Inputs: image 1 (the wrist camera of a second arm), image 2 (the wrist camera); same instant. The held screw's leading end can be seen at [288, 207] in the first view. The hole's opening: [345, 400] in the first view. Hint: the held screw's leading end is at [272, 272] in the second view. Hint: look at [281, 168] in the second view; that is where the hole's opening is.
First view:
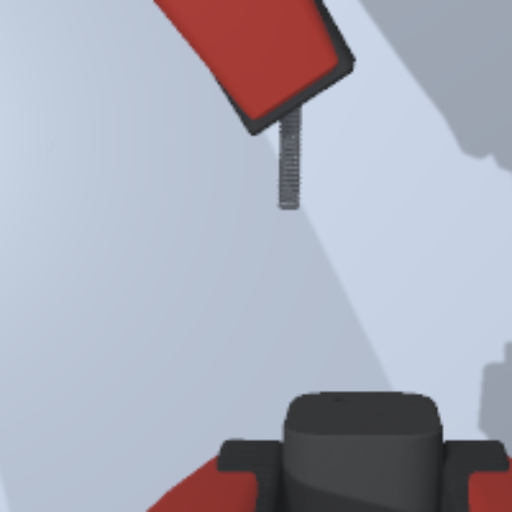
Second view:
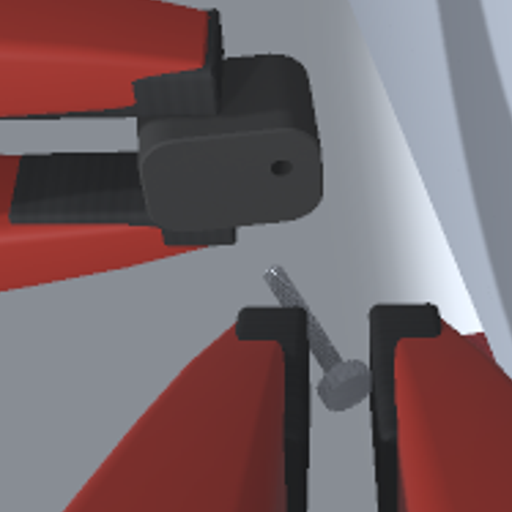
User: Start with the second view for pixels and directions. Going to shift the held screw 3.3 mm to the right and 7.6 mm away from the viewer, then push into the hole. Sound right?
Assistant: No. Tilt the held screw's back end 20.6° to the left, pivoting on its tip. Then make that move, and push it straight in.
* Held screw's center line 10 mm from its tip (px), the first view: [290, 133]
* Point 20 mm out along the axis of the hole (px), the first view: [345, 257]
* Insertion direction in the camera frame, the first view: [0.00, 0.95, 0.30]
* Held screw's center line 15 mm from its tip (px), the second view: [324, 351]
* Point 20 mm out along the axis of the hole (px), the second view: [295, 266]
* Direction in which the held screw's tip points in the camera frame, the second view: [-0.47, -0.71, 0.53]
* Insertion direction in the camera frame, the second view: [-0.13, -0.79, 0.60]
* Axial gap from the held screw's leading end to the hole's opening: 26.8 mm
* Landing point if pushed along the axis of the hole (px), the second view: [255, 135]
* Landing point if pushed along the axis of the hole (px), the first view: [292, 405]
